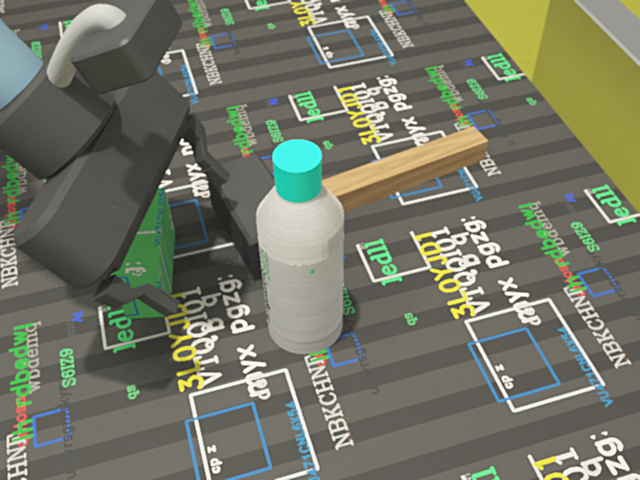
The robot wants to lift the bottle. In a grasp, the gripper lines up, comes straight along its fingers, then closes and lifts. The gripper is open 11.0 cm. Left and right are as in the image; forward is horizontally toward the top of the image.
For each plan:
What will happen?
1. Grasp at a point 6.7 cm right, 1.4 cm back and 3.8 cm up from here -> It's held firmly, and lifts cleanly.
